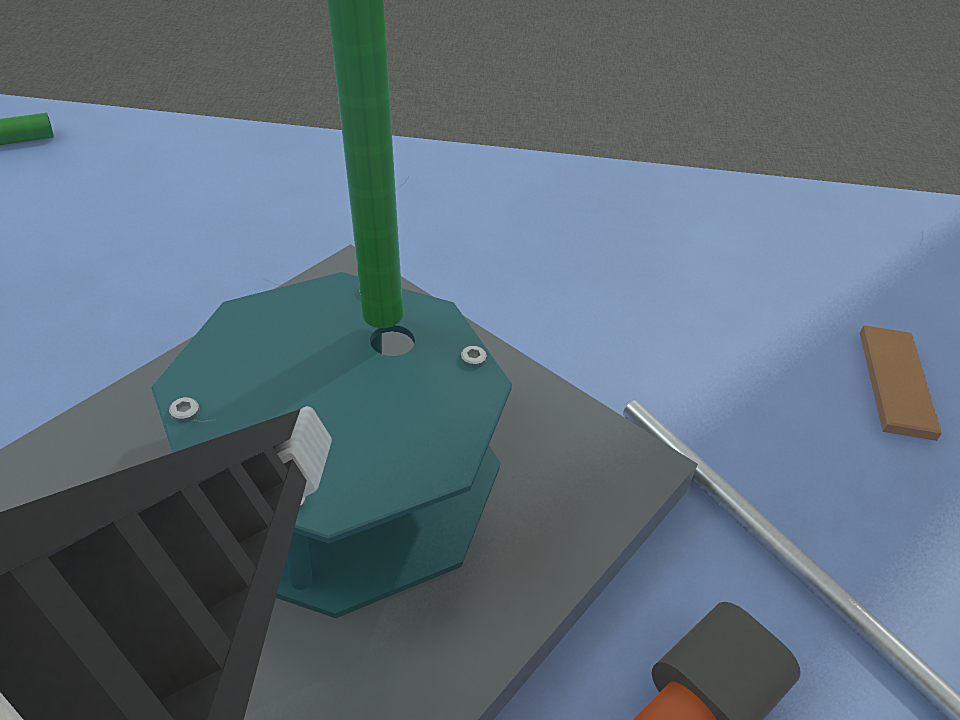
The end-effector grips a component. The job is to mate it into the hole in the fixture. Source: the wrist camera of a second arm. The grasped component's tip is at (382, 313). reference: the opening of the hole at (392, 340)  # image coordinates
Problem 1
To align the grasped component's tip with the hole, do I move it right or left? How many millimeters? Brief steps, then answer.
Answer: Leading end at (382, 313), hole at (392, 340)
Gap along the axis ≈ 5.8 mm
Pushed straight in, it lands at (383, 331)
Its miss has a component of 9.3 px left
Scale that way ≈ 4.16 px/mm
Offset = 9.3 / 4.16 = 2.2 mm
=> Right, 2.2 mm
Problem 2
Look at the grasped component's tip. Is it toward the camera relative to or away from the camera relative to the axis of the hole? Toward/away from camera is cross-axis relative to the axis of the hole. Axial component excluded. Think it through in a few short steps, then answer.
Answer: Leading end at (382, 313), hole at (392, 340)
Gap along the axis ≈ 5.8 mm
Pushed straight in, it lands at (383, 331)
Its miss has a component of 8.8 px away from the camera
Scale that way ≈ 2.85 px/mm
Offset = 8.8 / 2.85 = 3.1 mm
=> Away
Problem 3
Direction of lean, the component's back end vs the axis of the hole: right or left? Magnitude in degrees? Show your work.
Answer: Leading end at (382, 313)
50 mm back along its center line: (366, 130)
If it were straight, that would be at (381, 124)
The difference has a component of 14.4 px left
At about 5.16 px/mm, that's 14.4 / 5.16 = 2.8 mm
Its back end leans asin(2.8 / 50) = 3° that way, so its leading end points right
=> Left, 3 degrees
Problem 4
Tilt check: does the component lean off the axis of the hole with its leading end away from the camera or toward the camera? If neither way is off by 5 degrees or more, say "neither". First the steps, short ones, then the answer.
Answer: If it were straight, the component would be seen about 48° from end-on
It's seen about 45° from end-on
Its back end leans 48 - 45 = 3° toward the camera, so its leading end points away from the camera
=> neither
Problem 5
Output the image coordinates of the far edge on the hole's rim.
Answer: (392, 325)
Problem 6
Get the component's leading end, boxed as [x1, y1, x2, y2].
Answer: [362, 299, 403, 328]
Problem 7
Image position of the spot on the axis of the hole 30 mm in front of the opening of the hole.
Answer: (392, 240)
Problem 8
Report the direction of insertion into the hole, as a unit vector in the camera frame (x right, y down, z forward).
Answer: [-0.07, 0.70, 0.71]
